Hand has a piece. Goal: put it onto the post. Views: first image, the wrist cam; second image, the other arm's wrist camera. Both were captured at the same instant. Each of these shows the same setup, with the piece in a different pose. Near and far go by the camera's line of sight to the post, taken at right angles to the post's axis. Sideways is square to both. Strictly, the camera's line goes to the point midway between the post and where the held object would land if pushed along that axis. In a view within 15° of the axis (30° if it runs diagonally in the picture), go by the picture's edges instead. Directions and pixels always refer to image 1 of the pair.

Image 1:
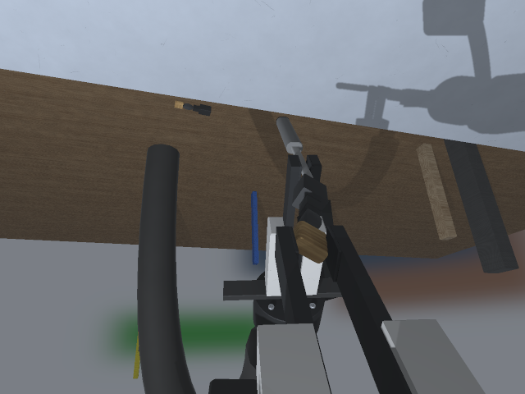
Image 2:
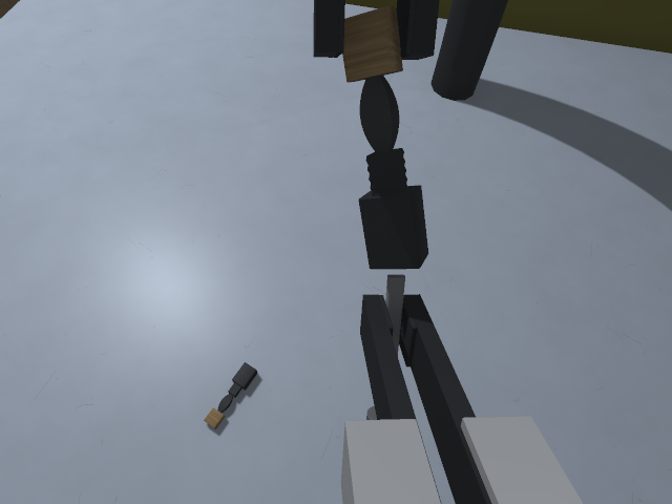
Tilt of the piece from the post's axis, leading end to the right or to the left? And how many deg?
9 degrees right
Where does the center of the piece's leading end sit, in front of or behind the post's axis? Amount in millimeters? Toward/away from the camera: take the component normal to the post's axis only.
3 mm behind
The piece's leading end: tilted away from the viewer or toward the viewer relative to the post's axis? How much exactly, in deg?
8 degrees away
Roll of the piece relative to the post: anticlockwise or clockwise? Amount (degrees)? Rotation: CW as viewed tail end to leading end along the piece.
28 degrees clockwise
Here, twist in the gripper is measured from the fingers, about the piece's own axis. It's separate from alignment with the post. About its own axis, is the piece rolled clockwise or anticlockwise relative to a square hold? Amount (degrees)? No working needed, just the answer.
28 degrees clockwise

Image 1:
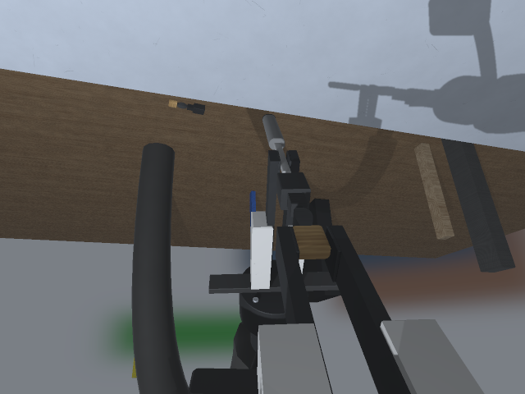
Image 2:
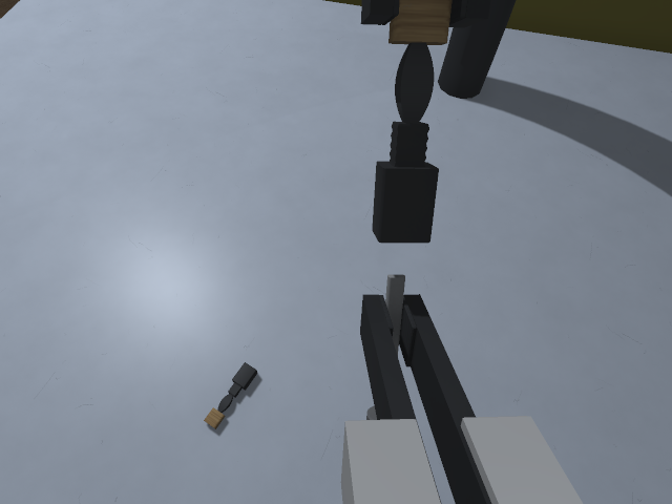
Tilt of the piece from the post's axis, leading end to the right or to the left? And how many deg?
0 degrees
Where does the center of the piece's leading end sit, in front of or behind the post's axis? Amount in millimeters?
0 mm
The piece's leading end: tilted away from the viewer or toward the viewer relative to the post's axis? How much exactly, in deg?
0 degrees
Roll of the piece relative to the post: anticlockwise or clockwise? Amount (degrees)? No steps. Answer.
0 degrees
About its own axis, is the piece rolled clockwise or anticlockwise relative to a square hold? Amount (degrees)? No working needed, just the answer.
0 degrees

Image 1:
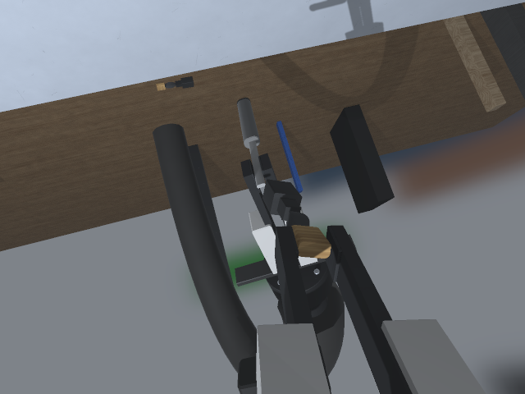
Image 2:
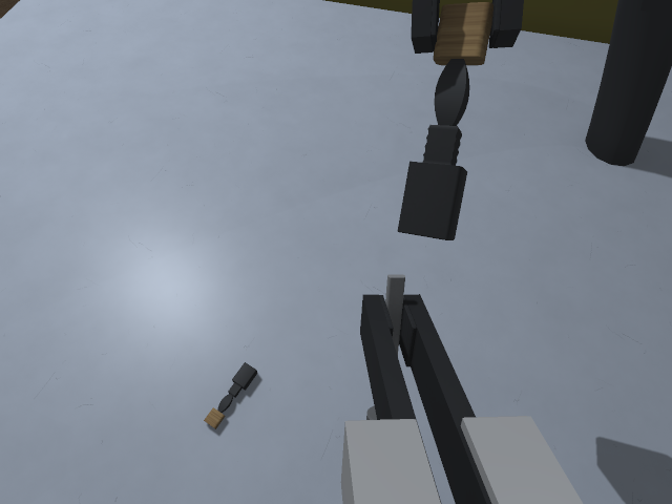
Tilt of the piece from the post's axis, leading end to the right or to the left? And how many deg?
7 degrees left
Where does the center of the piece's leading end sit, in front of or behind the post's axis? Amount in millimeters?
3 mm in front
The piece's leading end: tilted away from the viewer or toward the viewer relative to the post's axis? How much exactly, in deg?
15 degrees away
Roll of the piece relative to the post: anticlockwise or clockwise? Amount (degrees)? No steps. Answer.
31 degrees clockwise
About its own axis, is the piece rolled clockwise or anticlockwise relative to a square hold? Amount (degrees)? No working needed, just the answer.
11 degrees clockwise
